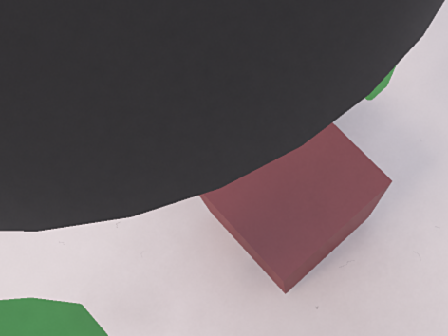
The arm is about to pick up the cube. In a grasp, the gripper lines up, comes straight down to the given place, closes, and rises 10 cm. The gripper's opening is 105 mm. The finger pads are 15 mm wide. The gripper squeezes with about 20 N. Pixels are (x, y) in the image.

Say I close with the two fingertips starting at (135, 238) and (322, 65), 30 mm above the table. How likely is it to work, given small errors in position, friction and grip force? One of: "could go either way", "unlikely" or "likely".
could go either way
